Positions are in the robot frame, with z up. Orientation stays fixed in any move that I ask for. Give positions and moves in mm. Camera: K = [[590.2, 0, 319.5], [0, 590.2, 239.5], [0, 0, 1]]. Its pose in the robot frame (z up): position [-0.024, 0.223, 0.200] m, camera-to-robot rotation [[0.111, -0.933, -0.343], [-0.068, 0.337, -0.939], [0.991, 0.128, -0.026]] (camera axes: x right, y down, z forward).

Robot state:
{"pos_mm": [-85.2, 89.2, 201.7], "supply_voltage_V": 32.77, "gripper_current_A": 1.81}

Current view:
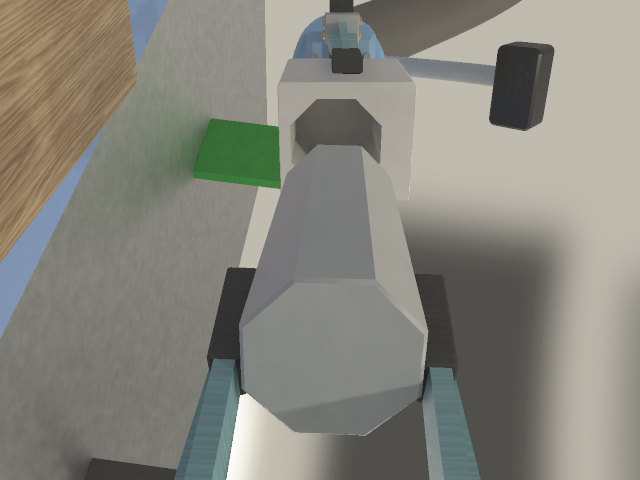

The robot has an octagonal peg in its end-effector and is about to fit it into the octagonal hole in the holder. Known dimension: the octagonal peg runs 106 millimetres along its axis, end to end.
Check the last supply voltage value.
32.77 V

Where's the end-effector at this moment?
[-85.2, 89.2, 201.7]
